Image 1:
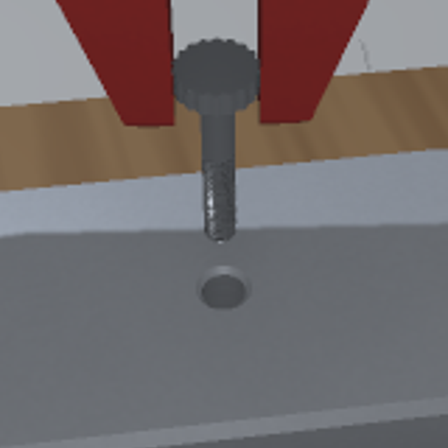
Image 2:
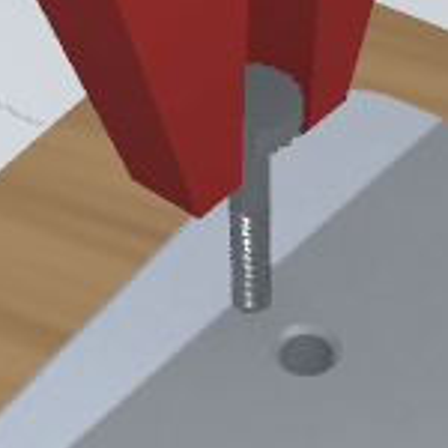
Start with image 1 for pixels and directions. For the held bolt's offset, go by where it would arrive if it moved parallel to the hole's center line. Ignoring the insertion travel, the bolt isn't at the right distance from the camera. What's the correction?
Bring it closer to the camera.

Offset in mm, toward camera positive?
-5.2 mm

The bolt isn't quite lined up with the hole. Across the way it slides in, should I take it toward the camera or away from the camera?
toward
